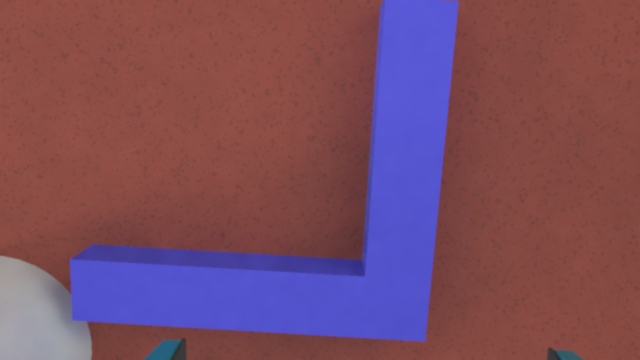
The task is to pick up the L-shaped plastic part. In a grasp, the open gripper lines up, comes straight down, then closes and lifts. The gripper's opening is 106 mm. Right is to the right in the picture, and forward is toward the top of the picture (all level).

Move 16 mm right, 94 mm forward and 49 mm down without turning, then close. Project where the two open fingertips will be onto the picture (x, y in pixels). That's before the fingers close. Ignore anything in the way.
[257, 35] and [558, 40]

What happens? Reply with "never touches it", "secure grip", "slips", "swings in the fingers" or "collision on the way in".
secure grip
